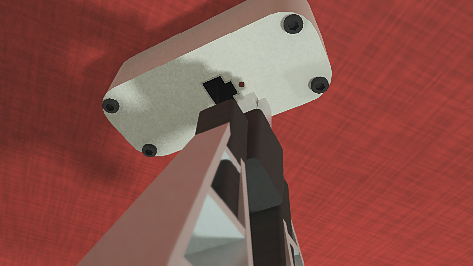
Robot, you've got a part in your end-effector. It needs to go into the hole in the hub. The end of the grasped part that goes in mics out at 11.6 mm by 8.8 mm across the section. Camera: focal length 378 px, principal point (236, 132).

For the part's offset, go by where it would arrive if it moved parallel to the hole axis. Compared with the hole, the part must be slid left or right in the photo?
Left
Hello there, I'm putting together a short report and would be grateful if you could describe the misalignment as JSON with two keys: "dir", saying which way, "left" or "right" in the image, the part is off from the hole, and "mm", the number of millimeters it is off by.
{"dir": "right", "mm": 11}
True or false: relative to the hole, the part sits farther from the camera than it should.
False
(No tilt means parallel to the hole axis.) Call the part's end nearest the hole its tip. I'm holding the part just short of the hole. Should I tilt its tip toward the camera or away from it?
Toward the camera.
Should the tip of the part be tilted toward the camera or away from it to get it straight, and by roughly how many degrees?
Toward the camera, 4°
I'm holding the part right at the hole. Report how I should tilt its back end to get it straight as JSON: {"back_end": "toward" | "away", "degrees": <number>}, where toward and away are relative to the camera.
{"back_end": "away", "degrees": 4}
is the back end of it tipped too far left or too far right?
left
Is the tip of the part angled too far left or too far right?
Too far right
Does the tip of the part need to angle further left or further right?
Further left
